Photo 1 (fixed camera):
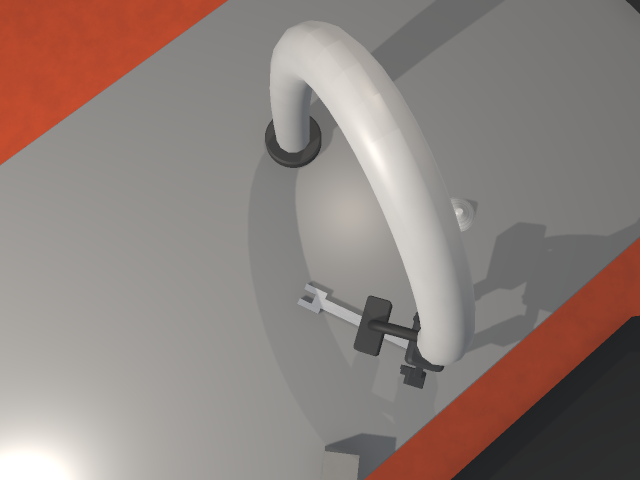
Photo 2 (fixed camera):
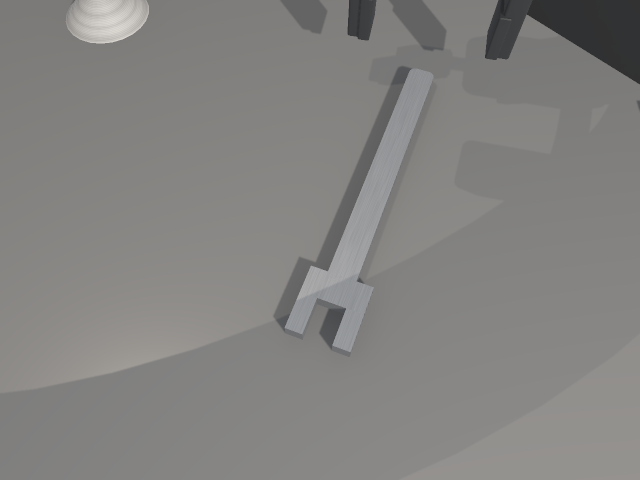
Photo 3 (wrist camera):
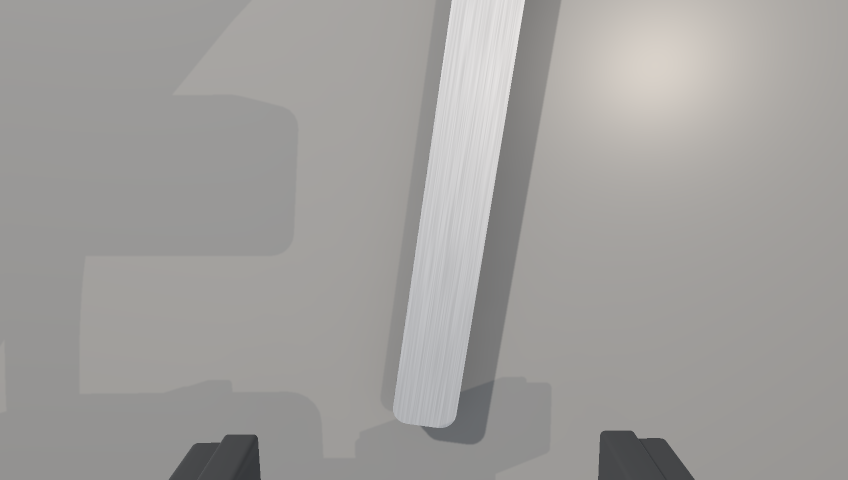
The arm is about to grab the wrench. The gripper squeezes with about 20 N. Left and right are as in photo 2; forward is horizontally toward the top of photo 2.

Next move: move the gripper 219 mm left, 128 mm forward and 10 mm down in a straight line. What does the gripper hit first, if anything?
Nothing
